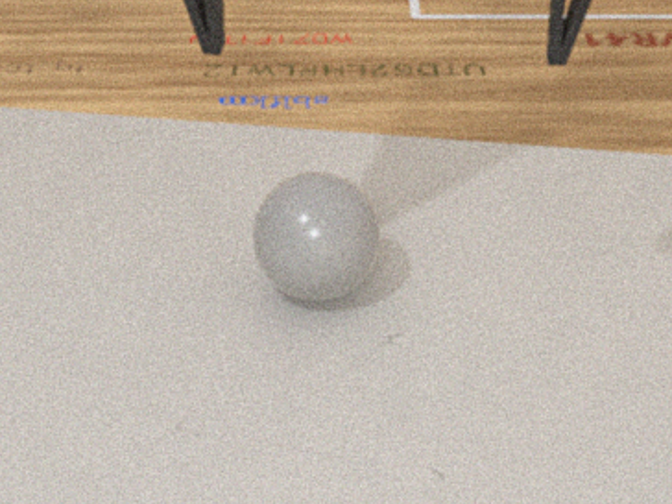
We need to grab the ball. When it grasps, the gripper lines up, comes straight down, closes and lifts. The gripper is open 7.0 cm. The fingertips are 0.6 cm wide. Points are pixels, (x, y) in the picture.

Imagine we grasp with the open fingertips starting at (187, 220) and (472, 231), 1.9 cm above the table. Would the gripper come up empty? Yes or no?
No
